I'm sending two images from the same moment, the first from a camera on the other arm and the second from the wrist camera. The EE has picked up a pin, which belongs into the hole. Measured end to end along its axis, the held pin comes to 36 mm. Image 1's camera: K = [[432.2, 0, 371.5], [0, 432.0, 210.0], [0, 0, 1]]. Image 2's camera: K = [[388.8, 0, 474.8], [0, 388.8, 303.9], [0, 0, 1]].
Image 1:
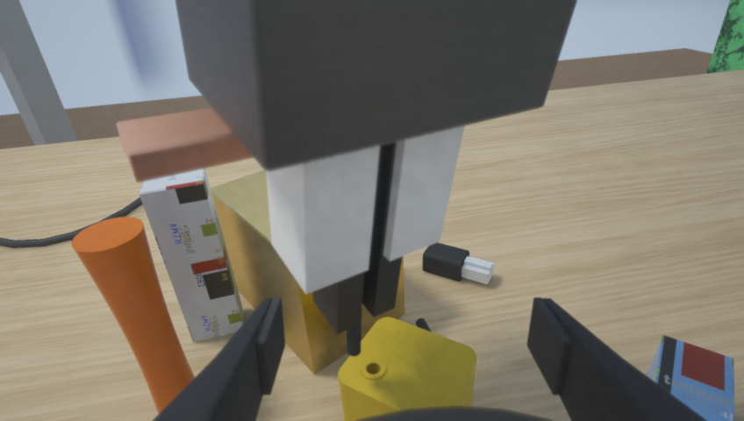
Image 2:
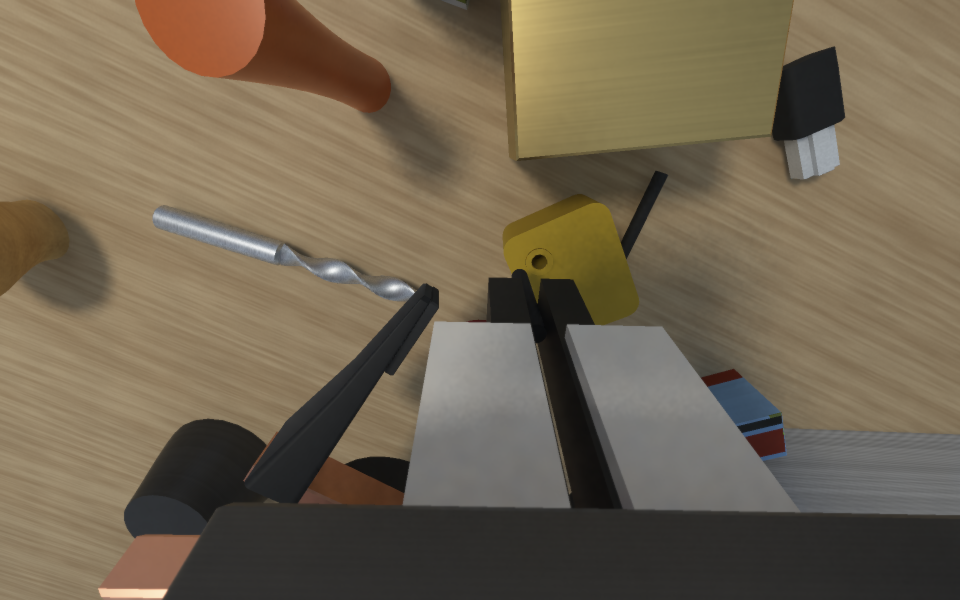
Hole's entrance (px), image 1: (373, 368)
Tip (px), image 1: (353, 350)
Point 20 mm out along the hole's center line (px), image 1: (370, 328)
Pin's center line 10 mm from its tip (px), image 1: (354, 330)
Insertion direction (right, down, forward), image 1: [0.05, 0.87, 0.50]
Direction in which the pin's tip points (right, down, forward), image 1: [-0.03, 0.85, 0.52]
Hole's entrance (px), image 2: (539, 262)
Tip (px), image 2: (519, 276)
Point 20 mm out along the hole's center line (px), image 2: (546, 280)
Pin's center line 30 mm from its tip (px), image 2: (532, 321)
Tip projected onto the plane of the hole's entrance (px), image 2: (517, 263)
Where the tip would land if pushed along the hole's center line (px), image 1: (356, 379)
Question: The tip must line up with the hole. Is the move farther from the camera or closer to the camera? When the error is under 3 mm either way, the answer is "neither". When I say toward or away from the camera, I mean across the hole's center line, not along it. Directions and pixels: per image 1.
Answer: Farther
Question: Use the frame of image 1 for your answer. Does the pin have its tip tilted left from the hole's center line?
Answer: Yes
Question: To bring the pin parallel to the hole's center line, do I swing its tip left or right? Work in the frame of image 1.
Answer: Right
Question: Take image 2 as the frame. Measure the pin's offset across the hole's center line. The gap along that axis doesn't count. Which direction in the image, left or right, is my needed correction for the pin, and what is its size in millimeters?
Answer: Right, 7 mm
